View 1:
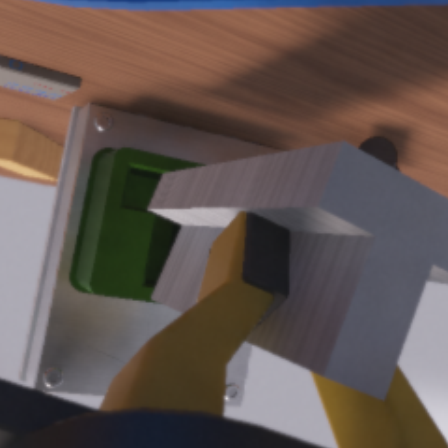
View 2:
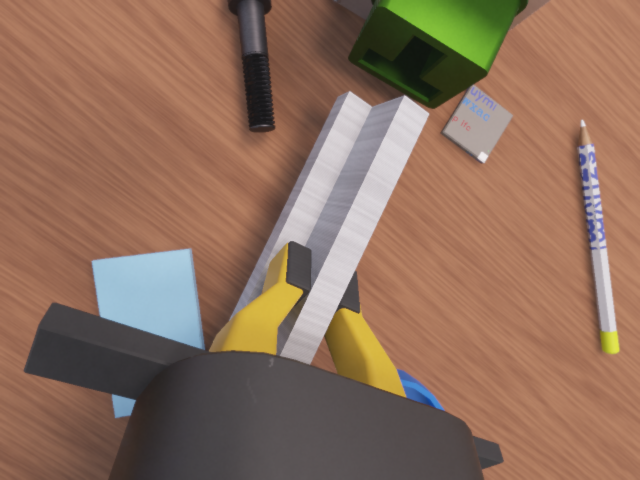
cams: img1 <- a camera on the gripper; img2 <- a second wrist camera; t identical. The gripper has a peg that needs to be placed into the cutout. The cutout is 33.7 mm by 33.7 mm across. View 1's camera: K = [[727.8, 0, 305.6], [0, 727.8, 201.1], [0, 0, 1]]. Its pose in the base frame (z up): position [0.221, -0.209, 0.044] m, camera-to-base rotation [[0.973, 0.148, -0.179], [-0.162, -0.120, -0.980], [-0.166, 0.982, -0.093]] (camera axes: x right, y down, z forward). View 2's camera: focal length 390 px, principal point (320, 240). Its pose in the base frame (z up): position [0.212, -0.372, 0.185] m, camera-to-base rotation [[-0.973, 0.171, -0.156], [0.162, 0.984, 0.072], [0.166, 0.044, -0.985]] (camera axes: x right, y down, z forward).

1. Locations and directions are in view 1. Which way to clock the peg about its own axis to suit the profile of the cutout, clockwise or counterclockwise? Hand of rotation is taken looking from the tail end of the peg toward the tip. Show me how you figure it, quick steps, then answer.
Across its tip, its midline runs from (169, 306) to (215, 197)
Matched to the cutout, that would run from (181, 309) to (203, 193)
So it's rolled about 13° clockwise
Answer: Counterclockwise

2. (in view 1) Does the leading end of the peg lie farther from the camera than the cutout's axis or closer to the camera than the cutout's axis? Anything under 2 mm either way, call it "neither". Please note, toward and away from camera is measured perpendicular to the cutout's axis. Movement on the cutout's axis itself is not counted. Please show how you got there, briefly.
View 1: tip at (192, 251), cutout at (175, 231)
View 2: tip at (391, 112), cutout at (410, 65)
Let g be the gap along the axis, d the offset away from view 1's camera, and s the offset downward in view 1
s ≈ 5.0 mm
In view 1 it looks 5.2 mm out along the axis: 0.27 g + 0.96 d - 0.04 s = 5.2
In view 2 it looks 16.7 mm out along the axis: 0.88 g - 0.07 d - 0.47 s = 16.7
Solving: g = 21.6 mm, d = -0.5 mm
Answer: neither

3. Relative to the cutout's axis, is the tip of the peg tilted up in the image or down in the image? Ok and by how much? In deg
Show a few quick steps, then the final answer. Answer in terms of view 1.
Tip at (192, 251)
50 mm back along its center line: (259, 262)
If it were straight, that would be at (259, 262)
The difference has a component of 0.0 px up in the image
At about 4.63 px/mm, that's 0.0 / 4.63 = 0.0 mm
Its tail end leans asin(0.0 / 50) = 0° that way
Answer: 0 degrees
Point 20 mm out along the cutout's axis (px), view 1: (194, 233)
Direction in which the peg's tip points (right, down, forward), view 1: [-0.43, 0.01, 0.90]
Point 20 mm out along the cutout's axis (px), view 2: (387, 112)
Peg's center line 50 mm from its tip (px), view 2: (332, 233)
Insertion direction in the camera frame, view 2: [0.43, -0.90, 0.03]
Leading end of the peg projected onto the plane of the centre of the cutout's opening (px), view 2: (415, 60)
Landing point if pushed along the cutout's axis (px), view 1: (171, 247)
